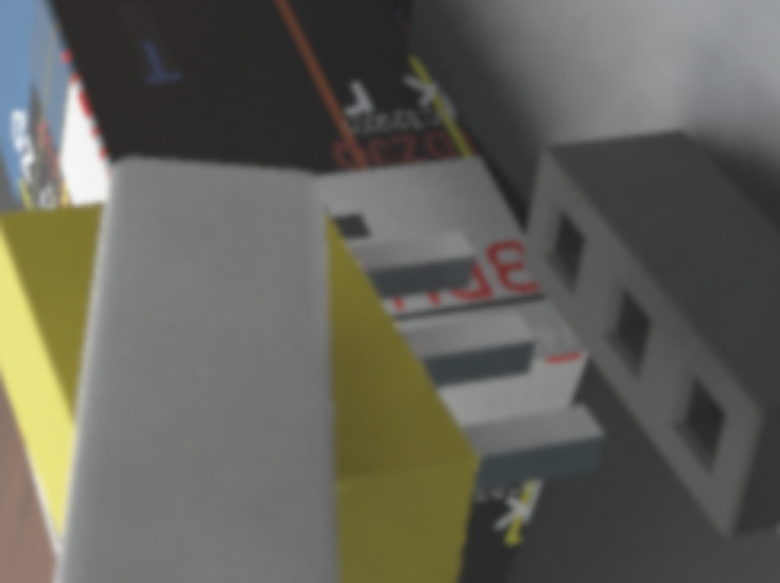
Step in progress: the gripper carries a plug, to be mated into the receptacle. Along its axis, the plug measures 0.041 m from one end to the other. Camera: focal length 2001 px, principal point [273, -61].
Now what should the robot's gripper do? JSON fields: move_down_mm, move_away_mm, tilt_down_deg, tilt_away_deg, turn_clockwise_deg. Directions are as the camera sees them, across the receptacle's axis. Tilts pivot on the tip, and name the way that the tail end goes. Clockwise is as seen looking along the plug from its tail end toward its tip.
{"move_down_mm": 0.1, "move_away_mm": -0.1, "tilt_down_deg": 0, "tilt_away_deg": 0, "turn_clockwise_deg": 0}

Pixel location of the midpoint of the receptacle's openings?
[626, 328]

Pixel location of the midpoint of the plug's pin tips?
[523, 343]

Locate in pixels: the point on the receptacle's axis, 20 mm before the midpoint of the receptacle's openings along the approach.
[413, 361]

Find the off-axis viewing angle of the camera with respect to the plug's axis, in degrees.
65 deg

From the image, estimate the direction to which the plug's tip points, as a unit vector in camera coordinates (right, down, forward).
[0.94, -0.07, 0.34]

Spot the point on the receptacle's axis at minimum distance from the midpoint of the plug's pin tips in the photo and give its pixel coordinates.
[524, 344]

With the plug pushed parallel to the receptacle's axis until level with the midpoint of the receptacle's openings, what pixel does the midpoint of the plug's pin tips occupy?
[626, 327]
